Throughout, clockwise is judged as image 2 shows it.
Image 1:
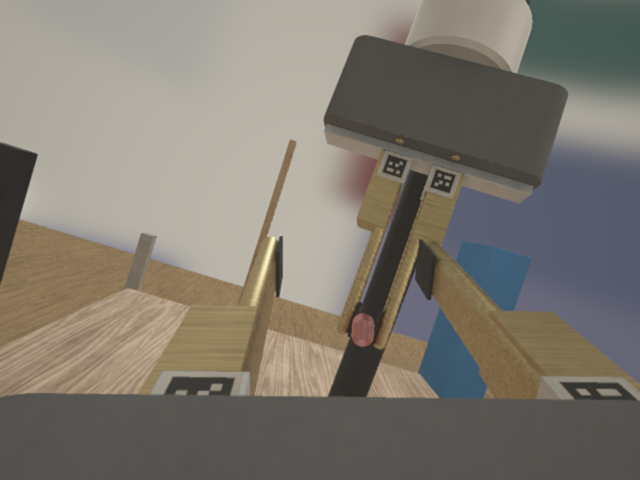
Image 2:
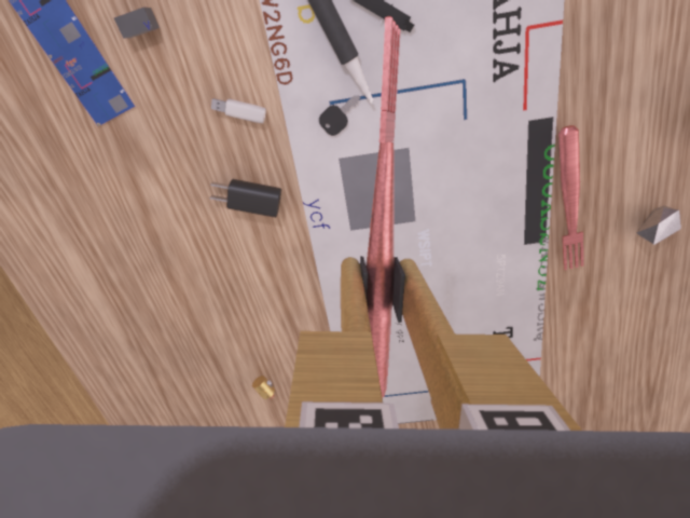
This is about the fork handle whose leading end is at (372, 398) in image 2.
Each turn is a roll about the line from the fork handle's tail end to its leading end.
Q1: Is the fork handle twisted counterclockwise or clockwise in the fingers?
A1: Clockwise
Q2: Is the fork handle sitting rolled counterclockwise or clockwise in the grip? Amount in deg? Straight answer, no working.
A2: Clockwise, 17°
